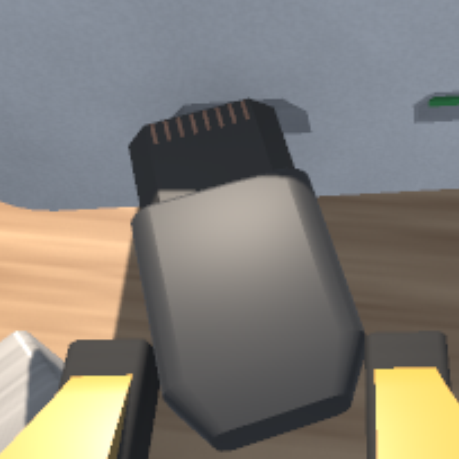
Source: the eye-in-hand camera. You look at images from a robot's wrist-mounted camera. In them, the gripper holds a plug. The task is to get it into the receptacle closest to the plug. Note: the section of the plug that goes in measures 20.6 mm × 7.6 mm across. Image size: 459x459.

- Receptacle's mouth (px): (238, 119)
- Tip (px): (203, 128)
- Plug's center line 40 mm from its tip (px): (274, 390)
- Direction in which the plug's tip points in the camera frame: [-0.32, -0.81, 0.50]
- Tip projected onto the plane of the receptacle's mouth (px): (207, 92)
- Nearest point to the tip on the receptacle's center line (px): (235, 154)
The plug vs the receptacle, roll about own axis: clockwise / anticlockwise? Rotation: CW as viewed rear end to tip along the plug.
Clockwise
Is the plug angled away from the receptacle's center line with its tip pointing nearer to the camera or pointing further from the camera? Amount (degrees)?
Further, 5°
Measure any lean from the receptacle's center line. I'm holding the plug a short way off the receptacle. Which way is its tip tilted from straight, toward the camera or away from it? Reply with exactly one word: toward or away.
away
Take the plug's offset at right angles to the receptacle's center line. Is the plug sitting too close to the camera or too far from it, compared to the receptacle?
Too close
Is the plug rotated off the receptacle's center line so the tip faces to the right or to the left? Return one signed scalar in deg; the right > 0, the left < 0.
-16
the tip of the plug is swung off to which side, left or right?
left
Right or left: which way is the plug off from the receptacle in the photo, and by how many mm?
Left, 5 mm
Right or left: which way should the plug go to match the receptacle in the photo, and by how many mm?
Right, 5 mm
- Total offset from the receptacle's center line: 7 mm
